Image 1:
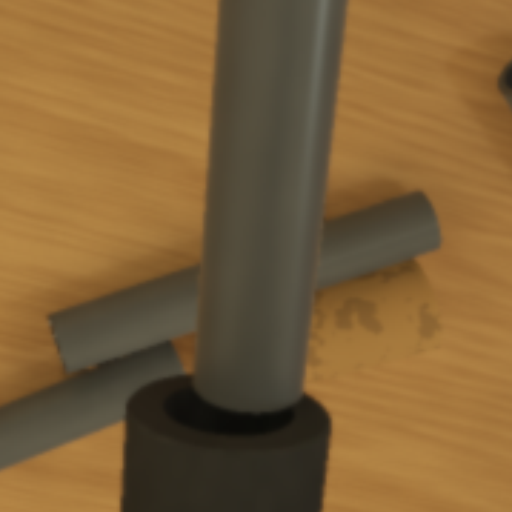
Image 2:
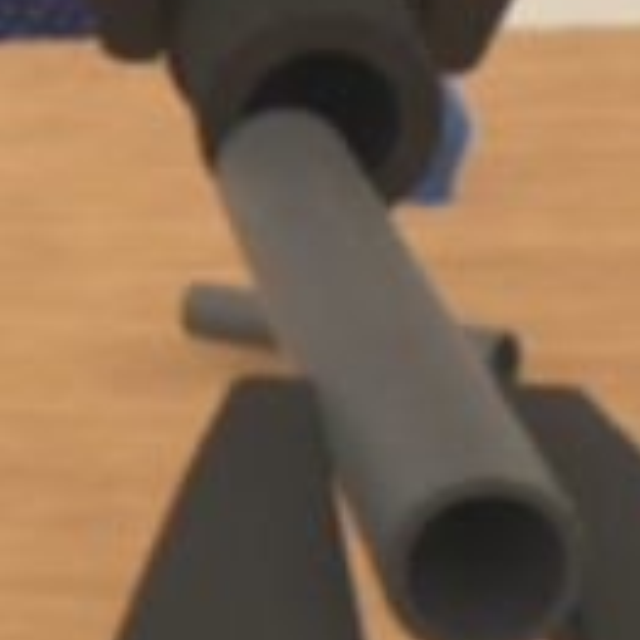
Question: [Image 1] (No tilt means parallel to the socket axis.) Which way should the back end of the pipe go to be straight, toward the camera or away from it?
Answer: Away from the camera, by 8°.
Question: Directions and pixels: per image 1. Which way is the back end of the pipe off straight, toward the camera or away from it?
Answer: Toward the camera, by 8°.
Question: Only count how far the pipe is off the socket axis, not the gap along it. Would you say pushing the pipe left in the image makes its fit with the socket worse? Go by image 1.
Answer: No
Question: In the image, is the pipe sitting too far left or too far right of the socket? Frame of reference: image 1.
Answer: Right
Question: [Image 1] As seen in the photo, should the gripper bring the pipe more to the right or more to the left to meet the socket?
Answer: It should bring it more to the left.
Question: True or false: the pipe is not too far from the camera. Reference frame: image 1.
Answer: False
